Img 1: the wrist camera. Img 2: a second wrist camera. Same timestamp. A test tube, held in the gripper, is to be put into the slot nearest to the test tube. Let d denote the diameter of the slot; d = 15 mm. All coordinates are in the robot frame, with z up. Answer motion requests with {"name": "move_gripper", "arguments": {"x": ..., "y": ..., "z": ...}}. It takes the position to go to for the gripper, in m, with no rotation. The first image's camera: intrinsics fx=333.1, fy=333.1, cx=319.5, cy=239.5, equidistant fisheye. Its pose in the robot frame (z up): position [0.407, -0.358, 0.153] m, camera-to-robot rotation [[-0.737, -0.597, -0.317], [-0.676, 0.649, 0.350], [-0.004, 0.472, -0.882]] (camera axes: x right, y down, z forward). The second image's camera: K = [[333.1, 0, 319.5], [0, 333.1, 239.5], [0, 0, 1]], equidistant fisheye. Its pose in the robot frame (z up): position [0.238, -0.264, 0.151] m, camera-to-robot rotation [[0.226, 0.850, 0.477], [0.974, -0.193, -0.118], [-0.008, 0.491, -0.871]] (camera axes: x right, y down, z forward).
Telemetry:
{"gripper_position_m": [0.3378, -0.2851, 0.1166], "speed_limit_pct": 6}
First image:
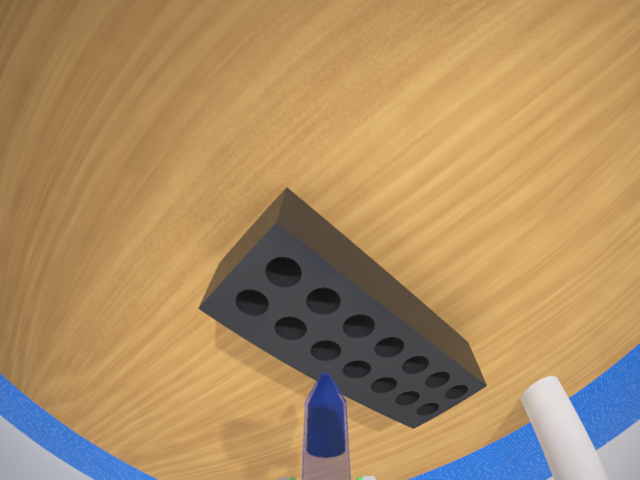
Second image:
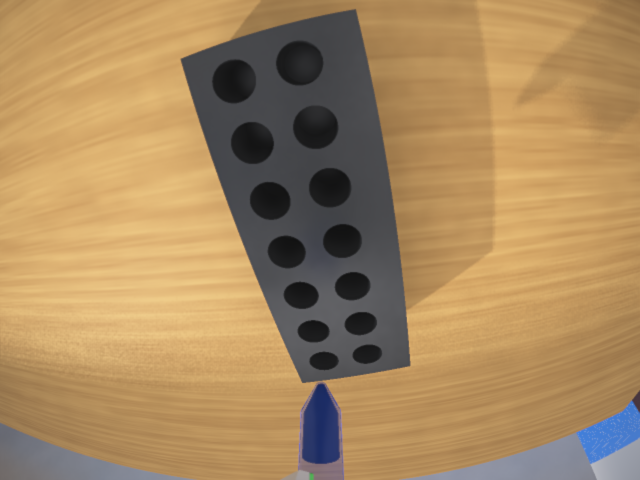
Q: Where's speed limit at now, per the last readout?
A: 6%
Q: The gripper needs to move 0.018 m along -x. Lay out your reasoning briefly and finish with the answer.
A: Now at [0.3378, -0.2851, 0.1166]
Move by [-0.0180, 0.0000, 0.0000]
x: 0.3378 - 0.0180 = 0.3198
y: -0.2851 + 0.0000 = -0.2851
z: 0.1166 + 0.0000 = 0.1166
Final answer: {"name": "move_gripper", "arguments": {"x": 0.3198, "y": -0.2851, "z": 0.1166}}
